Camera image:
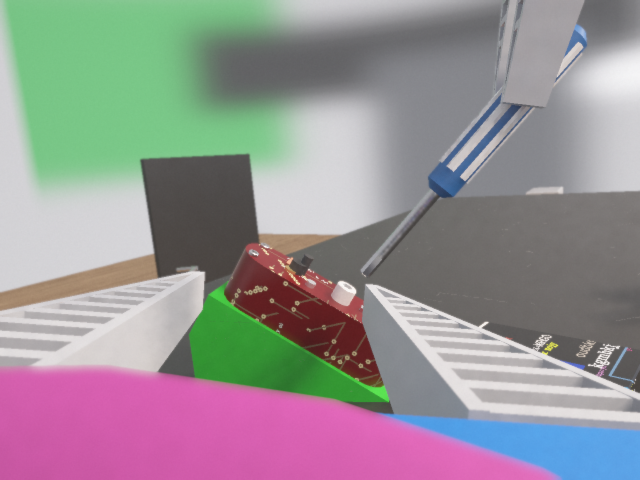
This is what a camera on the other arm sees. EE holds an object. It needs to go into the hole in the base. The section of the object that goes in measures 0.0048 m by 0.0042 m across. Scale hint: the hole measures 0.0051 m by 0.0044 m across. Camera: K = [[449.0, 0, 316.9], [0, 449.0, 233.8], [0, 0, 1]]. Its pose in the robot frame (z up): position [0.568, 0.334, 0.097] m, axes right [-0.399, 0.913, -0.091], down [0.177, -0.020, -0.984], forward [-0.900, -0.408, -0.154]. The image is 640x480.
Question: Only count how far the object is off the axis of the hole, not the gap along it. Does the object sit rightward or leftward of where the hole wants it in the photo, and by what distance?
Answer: Rightward, 3.4 mm

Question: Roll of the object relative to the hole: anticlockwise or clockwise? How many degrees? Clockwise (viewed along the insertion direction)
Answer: Unclear from this view: probably between 31° clockwise and 9° anticlockwise. I'd look again from closer, or from another side.

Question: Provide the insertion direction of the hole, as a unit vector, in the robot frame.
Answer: [0.12, -0.54, -0.83]

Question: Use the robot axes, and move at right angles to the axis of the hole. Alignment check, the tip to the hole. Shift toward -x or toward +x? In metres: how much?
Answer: -x, 0.0016 m

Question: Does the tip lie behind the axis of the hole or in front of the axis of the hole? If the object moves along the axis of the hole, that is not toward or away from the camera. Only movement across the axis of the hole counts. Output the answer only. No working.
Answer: in front

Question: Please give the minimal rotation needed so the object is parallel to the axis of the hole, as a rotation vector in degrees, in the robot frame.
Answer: [10, 3, 0]

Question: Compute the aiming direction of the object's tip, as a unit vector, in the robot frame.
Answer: [0.16, -0.67, -0.72]

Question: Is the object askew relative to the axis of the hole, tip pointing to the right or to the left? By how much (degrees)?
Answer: left, 10°
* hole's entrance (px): [347, 286]
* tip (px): [364, 274]
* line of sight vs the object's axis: 76°
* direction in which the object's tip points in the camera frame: [-0.61, 0.75, 0.24]

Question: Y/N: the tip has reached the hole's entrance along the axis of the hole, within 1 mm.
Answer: no
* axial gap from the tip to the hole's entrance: 0.0089 m
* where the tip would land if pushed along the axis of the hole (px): [354, 292]
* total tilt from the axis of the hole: 10°
